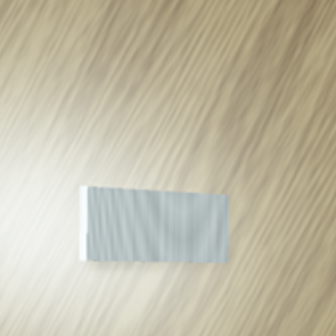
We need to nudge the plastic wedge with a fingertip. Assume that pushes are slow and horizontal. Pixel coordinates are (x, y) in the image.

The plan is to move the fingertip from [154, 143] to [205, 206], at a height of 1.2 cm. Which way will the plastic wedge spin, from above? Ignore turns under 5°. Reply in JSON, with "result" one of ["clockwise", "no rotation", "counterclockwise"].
{"result": "clockwise"}

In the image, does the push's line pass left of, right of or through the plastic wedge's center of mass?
Right of it

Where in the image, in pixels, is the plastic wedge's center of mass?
[135, 226]
